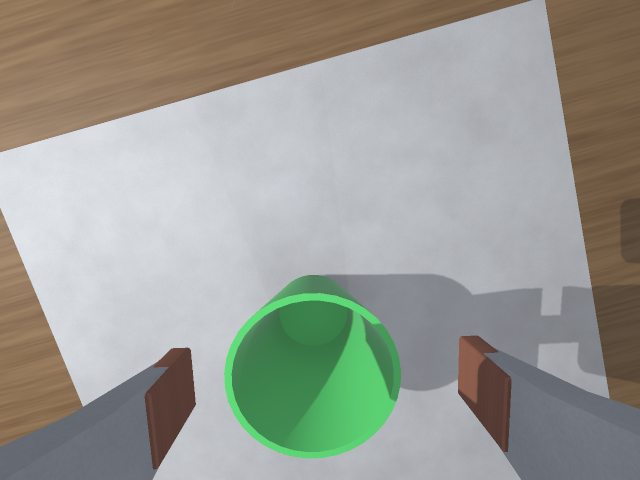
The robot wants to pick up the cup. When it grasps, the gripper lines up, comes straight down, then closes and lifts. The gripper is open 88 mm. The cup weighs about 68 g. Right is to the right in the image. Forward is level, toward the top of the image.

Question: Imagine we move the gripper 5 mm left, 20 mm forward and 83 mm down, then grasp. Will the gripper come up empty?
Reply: Yes.

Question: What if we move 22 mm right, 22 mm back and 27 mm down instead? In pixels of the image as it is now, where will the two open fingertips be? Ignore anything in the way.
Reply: (273, 385) and (471, 376)

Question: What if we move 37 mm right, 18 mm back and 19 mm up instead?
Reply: (306, 477) and (619, 461)

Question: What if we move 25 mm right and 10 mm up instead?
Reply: (265, 395) and (556, 382)

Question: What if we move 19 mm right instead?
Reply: (250, 376) and (512, 364)

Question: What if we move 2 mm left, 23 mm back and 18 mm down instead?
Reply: (211, 403) and (427, 393)

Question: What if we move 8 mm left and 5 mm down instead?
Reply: (177, 368) and (428, 357)

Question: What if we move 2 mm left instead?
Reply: (186, 376) and (450, 365)

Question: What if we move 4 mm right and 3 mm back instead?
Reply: (207, 386) and (469, 374)
